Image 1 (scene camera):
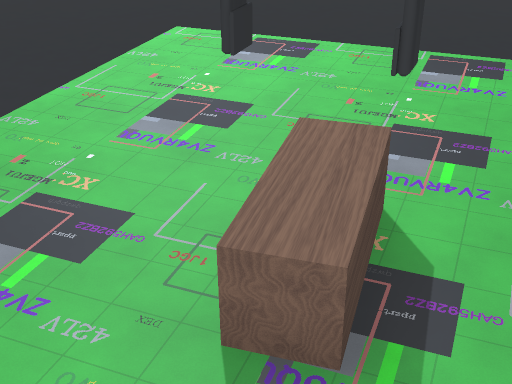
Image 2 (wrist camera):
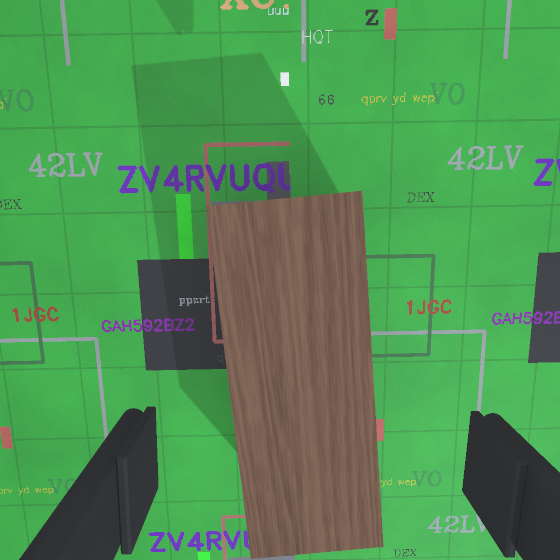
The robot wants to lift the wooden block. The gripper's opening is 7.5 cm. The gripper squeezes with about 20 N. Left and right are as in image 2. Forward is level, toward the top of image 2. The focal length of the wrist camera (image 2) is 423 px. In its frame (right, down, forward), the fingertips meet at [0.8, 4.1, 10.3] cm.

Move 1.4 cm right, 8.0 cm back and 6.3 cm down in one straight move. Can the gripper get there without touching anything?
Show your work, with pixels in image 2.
Path of the gripper's tip: [312, 449] to [329, 534]
Height above the table: 13.2 cm to 6.9 cm
Nothing is in the way.
Answer: Yes

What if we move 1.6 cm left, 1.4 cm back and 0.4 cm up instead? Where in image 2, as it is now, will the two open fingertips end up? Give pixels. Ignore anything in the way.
[89, 511] and [401, 514]

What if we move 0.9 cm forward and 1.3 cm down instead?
[169, 387] and [447, 391]

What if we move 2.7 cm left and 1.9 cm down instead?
[83, 409] and [344, 412]

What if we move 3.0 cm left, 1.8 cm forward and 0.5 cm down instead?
[36, 368] and [342, 372]

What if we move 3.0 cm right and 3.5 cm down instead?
[279, 385] and [509, 388]
